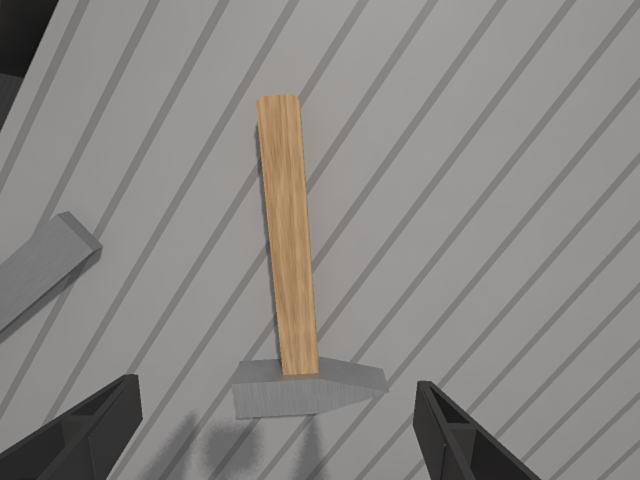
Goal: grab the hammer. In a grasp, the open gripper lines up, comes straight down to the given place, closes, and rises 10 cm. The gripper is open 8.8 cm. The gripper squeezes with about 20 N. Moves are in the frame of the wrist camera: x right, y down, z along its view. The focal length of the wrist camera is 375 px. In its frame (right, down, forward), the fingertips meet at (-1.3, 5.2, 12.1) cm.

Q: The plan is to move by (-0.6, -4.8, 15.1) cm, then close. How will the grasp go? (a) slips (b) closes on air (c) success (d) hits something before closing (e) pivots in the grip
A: e
